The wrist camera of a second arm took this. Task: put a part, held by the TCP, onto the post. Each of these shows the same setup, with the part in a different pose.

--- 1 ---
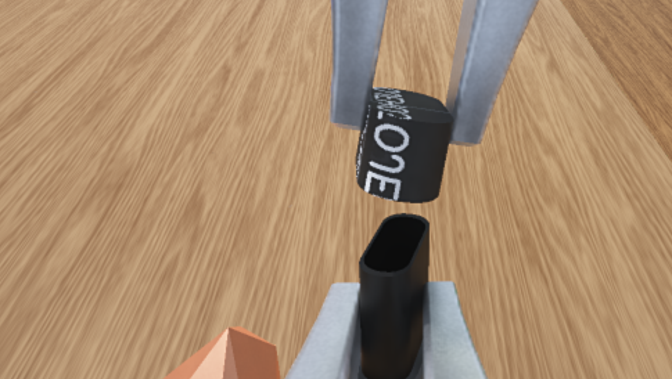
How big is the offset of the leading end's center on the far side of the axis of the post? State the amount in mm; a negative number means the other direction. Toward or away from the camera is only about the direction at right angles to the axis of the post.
-0.2
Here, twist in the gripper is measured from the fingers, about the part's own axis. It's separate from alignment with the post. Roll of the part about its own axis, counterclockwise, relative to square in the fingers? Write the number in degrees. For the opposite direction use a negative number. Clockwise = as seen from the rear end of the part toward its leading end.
0
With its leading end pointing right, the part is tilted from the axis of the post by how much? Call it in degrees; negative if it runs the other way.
-10
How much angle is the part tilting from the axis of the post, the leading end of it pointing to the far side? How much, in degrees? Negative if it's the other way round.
-9
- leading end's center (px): [394, 176]
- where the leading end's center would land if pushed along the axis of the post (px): [395, 242]
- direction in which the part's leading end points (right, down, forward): [-0.18, 0.97, 0.13]

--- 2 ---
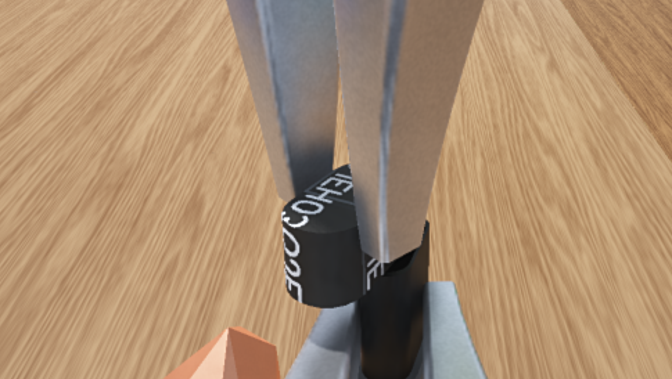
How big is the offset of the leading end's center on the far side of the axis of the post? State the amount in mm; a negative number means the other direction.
-6.5
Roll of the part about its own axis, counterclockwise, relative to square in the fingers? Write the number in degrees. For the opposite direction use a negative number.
+20
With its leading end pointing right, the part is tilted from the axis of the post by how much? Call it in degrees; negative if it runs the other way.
0
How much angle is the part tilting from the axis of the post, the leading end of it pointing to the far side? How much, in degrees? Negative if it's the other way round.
0
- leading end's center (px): [349, 262]
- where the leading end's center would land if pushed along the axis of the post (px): [349, 263]
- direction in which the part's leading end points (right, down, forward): [-0.02, 0.96, 0.29]

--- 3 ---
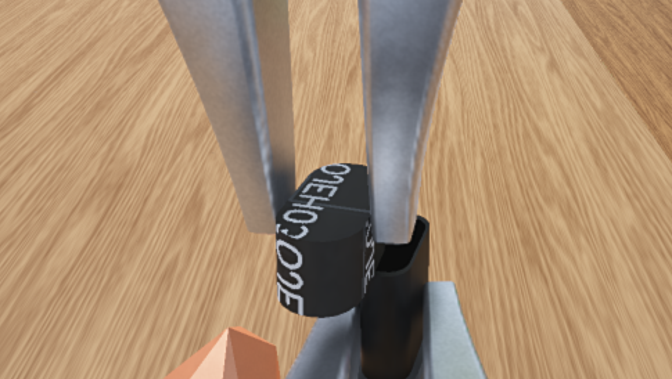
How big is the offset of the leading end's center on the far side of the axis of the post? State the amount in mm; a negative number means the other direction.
-8.3
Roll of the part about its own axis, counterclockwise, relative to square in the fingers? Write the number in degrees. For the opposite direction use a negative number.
-3
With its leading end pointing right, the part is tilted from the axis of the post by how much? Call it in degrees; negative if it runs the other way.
-2
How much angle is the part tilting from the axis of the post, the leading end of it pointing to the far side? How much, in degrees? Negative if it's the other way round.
+1
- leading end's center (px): [334, 268]
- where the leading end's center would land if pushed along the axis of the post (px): [334, 270]
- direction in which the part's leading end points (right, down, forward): [-0.06, 0.95, 0.30]

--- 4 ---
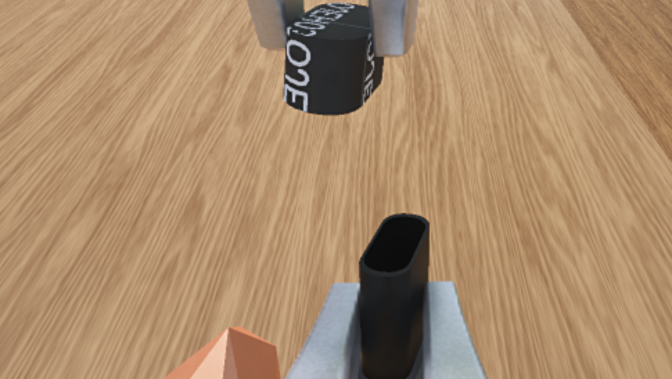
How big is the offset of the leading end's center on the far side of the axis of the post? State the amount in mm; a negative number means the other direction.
+11.3
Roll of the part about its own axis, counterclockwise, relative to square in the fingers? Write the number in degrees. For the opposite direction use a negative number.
0
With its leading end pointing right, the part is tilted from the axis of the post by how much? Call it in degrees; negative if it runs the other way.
-6
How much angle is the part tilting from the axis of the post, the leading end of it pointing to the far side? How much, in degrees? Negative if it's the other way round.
+3
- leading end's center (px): [335, 88]
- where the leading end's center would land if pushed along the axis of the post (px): [339, 215]
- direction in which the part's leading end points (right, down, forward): [-0.12, 0.94, 0.32]

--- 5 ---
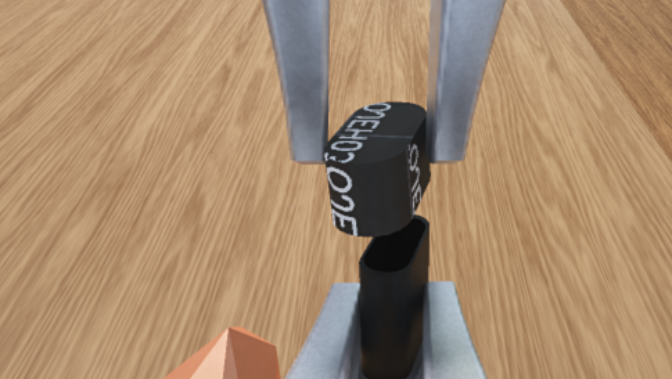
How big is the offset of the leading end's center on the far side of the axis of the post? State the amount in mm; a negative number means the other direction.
+0.7
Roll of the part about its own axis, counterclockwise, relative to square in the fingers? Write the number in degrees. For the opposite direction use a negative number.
-21
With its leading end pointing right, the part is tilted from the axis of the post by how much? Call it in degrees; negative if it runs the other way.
+4
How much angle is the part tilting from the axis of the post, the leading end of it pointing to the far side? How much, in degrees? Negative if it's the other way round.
+1
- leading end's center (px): [384, 197]
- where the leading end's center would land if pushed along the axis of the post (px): [384, 240]
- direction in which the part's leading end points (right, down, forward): [0.06, 0.95, 0.32]

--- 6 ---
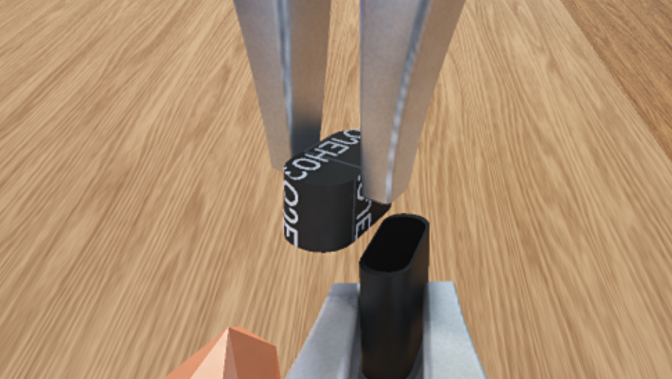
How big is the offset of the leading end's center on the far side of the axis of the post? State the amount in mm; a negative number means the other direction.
+9.4
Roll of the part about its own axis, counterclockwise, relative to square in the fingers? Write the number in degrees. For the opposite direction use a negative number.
0
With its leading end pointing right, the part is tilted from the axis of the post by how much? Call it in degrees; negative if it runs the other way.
-3
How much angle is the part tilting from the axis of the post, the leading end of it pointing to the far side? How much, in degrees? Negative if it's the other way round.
+1
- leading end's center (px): [340, 217]
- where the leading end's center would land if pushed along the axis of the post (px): [340, 220]
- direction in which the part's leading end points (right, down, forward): [-0.08, 0.95, 0.30]

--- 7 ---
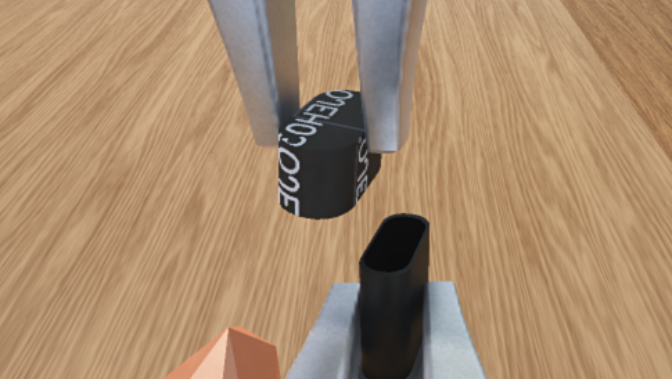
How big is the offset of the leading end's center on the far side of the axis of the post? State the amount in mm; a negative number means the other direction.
+7.4
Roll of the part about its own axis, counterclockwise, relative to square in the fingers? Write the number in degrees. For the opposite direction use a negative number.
-3
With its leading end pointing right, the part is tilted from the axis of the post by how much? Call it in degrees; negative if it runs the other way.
-4
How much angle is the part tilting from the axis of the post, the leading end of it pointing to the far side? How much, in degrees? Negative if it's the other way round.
+4
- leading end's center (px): [332, 181]
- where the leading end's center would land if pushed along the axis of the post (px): [333, 225]
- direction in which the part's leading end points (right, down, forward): [-0.09, 0.93, 0.35]

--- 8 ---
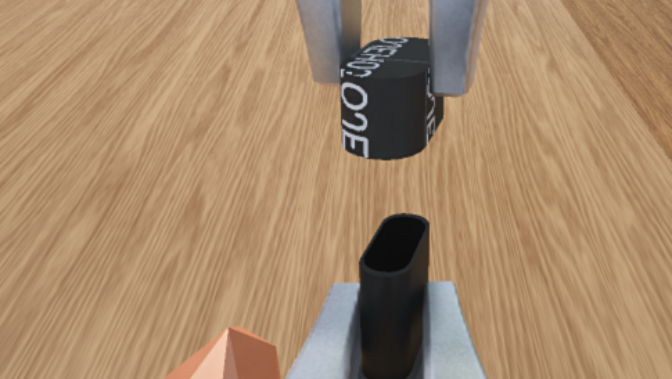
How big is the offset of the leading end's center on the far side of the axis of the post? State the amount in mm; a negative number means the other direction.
0.0
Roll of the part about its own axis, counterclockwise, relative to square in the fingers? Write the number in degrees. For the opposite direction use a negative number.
0
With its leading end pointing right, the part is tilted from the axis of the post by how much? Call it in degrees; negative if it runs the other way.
0
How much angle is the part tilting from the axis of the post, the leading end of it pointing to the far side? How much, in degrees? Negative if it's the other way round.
0
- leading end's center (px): [395, 129]
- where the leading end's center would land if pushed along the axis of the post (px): [396, 242]
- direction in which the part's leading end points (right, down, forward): [-0.01, 0.96, 0.29]
